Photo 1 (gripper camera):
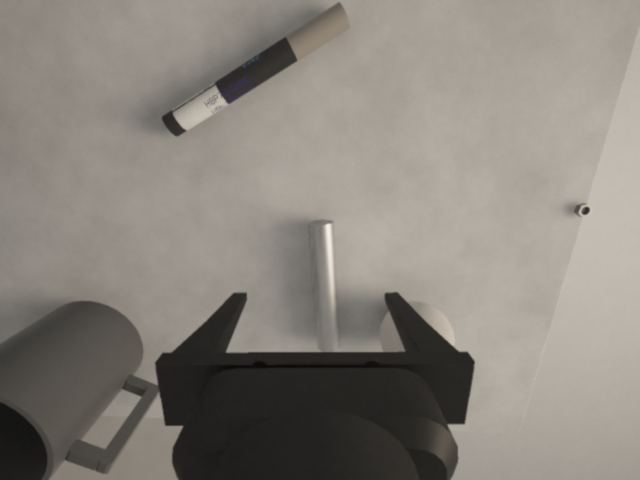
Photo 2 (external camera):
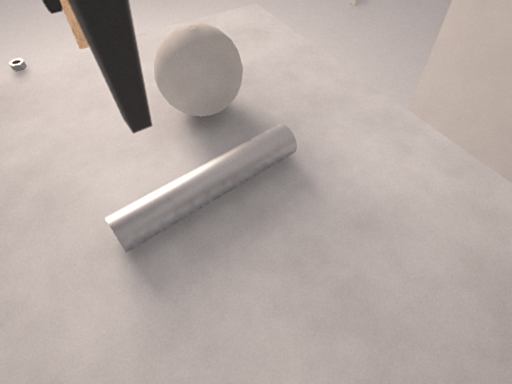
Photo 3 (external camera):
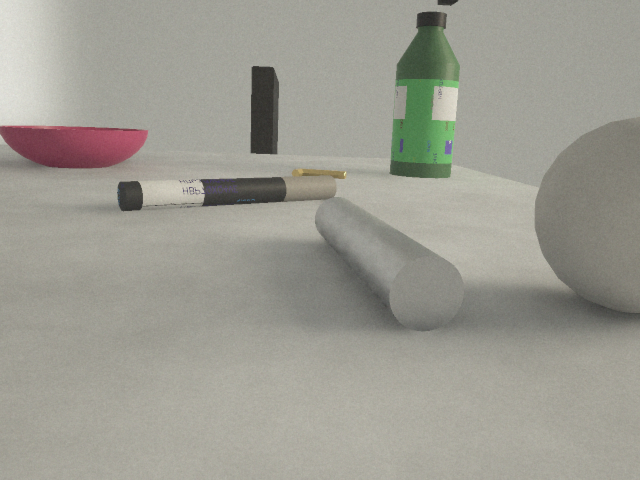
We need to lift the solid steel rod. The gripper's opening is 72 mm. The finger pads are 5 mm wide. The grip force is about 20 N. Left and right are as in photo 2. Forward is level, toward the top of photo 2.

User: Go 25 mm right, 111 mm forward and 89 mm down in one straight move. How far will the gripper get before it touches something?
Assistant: About 82 mm
